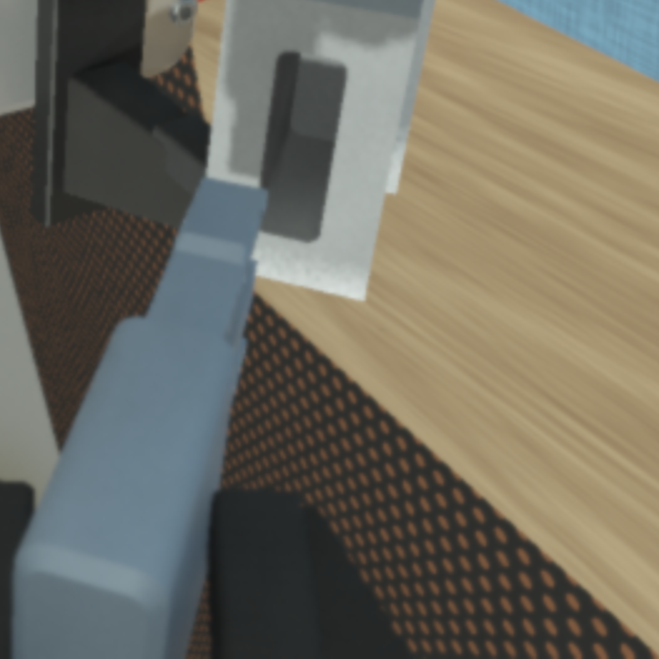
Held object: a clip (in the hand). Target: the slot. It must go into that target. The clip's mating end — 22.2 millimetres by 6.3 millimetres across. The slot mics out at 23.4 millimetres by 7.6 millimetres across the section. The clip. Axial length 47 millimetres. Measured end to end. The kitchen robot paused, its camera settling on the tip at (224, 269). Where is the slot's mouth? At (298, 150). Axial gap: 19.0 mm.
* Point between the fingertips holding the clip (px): (122, 520)
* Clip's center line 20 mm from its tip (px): (177, 411)
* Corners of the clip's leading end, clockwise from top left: (202, 176), (268, 189), (244, 355), (183, 341)
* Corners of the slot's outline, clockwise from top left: (277, 48), (349, 61), (318, 245), (252, 230)
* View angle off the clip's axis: 38°
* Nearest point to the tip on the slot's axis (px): (265, 247)
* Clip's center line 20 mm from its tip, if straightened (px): (169, 409)
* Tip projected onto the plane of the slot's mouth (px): (261, 171)
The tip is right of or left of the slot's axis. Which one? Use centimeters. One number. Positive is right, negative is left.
-0.30
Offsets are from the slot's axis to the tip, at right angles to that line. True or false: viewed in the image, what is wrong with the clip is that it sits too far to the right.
False
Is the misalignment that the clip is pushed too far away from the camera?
Yes
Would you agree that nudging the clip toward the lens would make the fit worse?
No
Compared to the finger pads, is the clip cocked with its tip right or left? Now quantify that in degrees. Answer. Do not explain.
14° right
